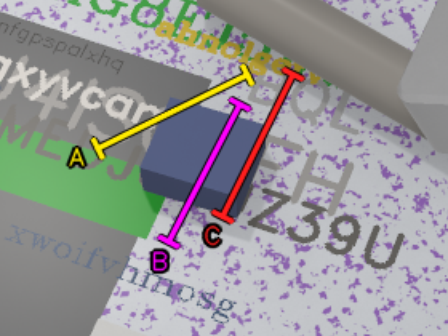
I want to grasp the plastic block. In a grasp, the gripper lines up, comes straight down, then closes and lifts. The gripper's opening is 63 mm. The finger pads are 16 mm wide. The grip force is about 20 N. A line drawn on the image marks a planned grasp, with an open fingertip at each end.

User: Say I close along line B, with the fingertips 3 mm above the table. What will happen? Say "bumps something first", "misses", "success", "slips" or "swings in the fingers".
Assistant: success
